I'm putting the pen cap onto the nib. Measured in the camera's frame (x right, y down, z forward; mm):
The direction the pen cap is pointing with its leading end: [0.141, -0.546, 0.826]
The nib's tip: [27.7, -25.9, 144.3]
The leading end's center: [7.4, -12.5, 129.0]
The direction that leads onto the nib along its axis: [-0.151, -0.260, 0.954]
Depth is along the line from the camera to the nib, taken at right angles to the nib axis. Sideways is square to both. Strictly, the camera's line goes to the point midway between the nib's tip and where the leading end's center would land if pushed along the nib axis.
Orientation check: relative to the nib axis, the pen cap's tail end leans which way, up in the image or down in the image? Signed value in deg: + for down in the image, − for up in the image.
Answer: 23
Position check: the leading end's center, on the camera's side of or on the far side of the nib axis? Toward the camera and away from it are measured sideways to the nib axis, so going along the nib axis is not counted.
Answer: camera's side
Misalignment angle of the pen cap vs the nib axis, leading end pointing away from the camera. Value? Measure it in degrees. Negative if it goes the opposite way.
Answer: 8
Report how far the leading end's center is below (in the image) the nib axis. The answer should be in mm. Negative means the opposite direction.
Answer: 18
